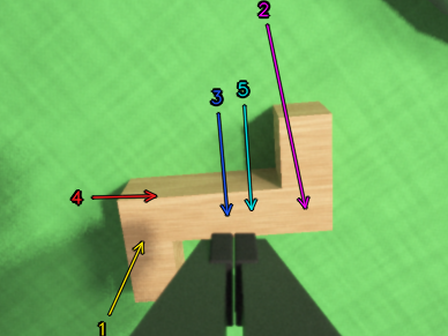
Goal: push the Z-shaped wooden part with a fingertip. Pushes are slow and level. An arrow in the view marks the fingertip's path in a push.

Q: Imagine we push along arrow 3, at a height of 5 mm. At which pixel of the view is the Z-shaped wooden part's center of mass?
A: (226, 202)

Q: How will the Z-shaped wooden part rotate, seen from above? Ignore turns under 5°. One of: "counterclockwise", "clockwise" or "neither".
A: neither
